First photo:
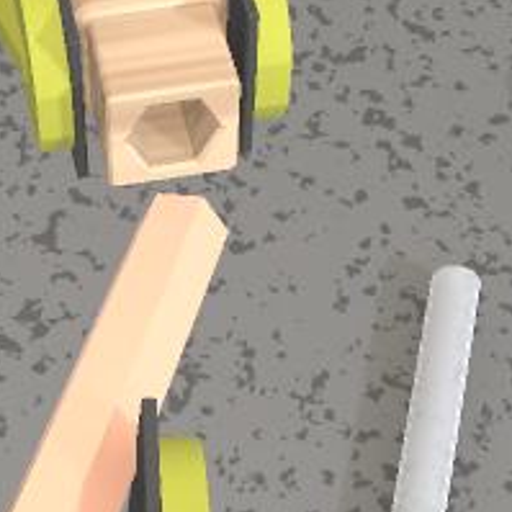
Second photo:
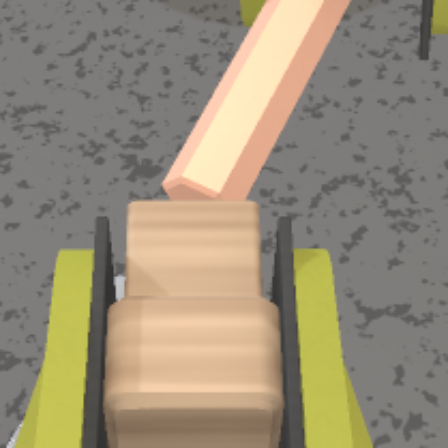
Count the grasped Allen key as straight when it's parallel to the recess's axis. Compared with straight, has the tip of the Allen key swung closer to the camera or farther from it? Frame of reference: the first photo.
farther
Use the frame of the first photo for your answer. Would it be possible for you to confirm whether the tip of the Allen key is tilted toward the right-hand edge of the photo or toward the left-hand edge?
It is tilted toward the right-hand edge.
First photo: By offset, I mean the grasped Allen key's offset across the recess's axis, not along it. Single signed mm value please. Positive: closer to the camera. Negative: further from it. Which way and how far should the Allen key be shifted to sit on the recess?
5
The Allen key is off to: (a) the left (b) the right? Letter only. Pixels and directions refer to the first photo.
a
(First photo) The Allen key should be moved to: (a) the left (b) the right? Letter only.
b
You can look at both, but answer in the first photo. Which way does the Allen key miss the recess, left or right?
left
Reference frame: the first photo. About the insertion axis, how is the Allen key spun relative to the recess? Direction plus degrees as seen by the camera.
CCW 6°
